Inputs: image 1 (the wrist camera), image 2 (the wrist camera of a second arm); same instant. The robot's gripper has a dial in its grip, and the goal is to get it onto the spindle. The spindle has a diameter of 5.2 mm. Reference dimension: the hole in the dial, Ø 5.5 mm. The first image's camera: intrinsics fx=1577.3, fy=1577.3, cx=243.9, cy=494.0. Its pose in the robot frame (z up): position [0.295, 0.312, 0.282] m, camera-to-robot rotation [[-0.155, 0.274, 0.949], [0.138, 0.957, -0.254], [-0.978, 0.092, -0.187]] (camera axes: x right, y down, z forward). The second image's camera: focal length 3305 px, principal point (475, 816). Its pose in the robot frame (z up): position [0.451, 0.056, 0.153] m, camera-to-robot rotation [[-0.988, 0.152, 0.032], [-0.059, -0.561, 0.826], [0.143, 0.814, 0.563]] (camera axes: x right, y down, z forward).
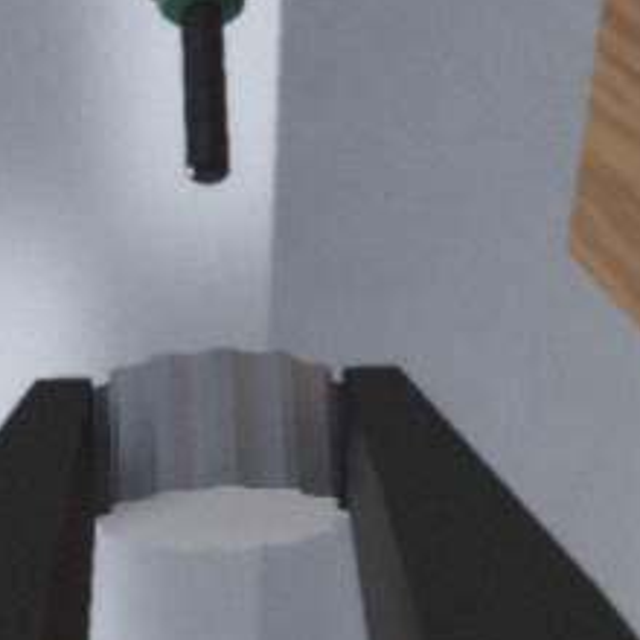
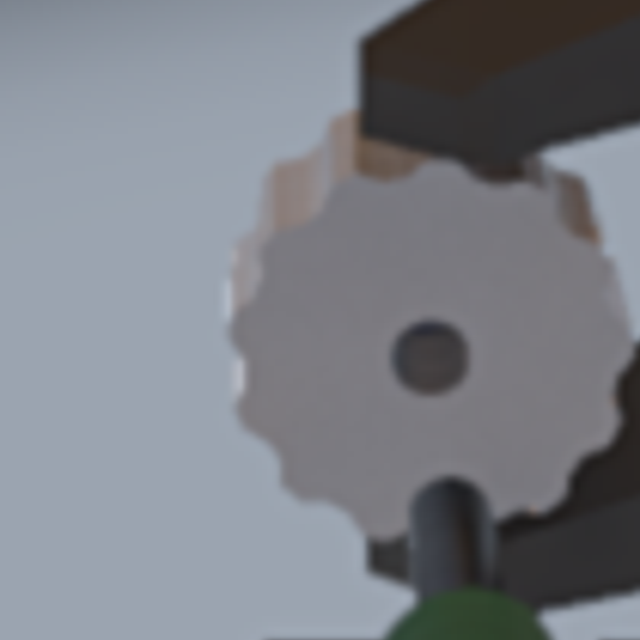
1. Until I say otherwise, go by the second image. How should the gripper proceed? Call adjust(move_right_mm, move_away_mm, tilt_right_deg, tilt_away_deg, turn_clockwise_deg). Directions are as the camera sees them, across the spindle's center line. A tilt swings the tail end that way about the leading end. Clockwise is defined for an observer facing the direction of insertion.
adjust(0.1, 0.0, 0, 0, 0)
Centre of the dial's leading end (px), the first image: (217, 392)
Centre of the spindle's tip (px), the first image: (208, 177)
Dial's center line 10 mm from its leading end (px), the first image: (220, 480)
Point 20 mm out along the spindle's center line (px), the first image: (215, 342)
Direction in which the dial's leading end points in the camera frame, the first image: [-0.04, -0.96, 0.27]
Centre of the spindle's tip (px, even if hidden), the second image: (449, 511)
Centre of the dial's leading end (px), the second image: (430, 358)
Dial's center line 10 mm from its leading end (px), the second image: (425, 307)
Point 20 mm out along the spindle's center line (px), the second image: (436, 390)
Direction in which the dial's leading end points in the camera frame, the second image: [0.05, 0.48, -0.88]
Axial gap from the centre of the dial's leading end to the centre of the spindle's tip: 26 mm
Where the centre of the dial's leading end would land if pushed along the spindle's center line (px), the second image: (447, 511)
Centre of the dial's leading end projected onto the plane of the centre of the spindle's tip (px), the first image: (208, 178)
